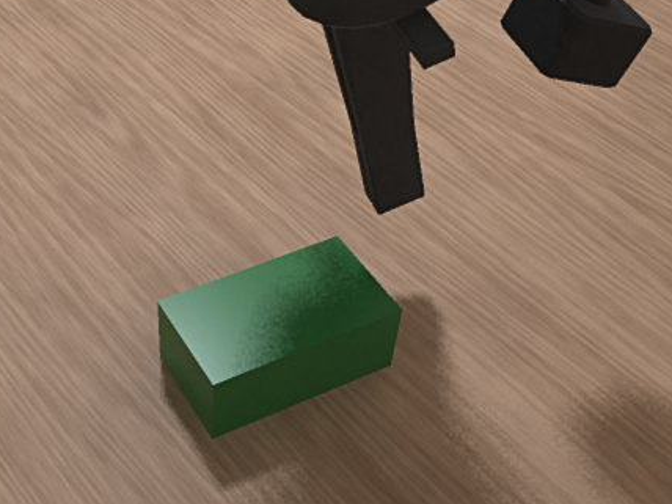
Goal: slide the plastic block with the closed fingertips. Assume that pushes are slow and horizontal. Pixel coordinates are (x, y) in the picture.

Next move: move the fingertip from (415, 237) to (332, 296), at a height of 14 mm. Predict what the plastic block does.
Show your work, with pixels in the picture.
In the picture, it goes mostly left.
The center of mass is at (276, 334).
The push's line passes through the center of mass.
Pushing left, through the center of mass, slides it with almost no turn.
Answer: It slides along with almost no turn.
